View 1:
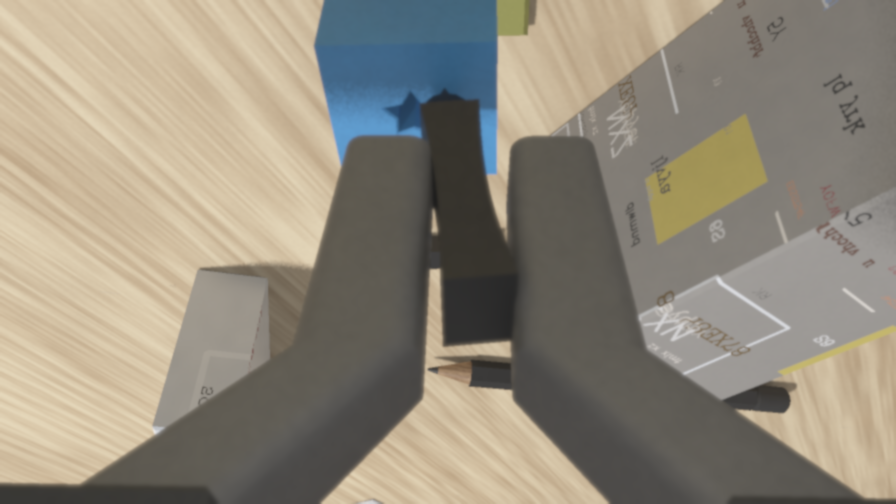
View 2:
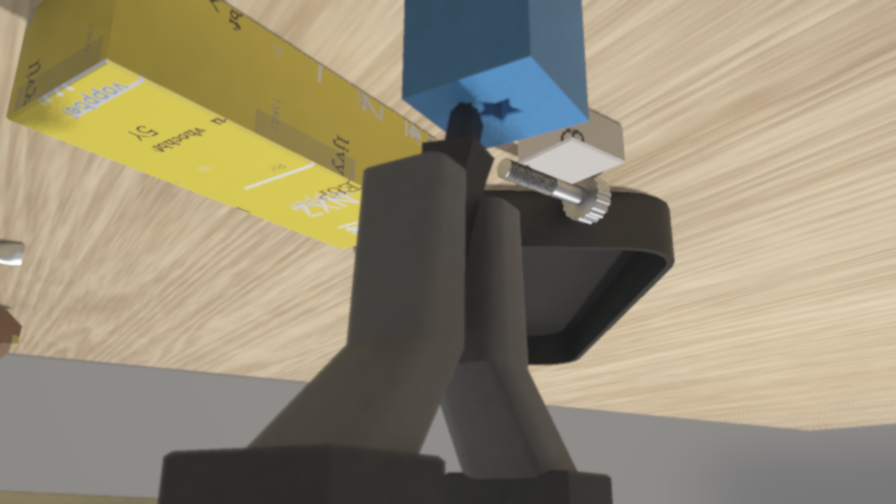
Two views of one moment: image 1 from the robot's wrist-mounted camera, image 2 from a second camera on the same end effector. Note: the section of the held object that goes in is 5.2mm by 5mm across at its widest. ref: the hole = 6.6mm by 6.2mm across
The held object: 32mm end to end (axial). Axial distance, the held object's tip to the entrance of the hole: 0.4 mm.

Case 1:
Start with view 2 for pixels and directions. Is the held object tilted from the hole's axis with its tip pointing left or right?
Right
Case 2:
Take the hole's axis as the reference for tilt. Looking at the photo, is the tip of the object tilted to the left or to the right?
To the right.
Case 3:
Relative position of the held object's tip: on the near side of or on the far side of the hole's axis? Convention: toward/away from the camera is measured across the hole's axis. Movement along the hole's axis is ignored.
Near side
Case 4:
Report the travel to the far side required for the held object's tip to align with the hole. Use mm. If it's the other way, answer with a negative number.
+2.0
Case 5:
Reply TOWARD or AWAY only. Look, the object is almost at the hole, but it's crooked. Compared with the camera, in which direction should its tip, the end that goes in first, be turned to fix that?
TOWARD
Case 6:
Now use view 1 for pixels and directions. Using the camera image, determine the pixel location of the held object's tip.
(444, 98)
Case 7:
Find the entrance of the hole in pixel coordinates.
(413, 115)
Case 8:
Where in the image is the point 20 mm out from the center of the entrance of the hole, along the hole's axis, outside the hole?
(402, 250)
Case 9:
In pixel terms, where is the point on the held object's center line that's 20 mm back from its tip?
(463, 213)
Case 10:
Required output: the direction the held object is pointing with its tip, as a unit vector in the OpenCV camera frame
[-0.09, -0.69, 0.72]
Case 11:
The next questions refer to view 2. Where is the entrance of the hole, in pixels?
(497, 110)
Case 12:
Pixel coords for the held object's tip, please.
(467, 106)
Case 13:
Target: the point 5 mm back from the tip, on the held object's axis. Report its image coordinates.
(461, 137)
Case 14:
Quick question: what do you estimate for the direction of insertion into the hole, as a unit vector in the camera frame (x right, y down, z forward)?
[0.01, -0.95, 0.32]
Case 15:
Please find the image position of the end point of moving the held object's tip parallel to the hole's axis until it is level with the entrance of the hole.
(467, 104)
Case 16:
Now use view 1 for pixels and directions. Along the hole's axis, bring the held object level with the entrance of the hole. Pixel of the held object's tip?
(444, 96)
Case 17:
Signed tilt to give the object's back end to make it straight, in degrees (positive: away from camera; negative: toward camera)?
+8.6°
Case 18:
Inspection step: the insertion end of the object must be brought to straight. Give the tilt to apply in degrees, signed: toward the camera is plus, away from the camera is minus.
8.6°
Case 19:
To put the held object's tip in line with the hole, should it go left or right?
Left
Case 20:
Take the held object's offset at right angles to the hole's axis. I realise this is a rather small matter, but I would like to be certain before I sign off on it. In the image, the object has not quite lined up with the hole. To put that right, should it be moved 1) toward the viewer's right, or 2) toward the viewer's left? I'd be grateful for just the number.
2
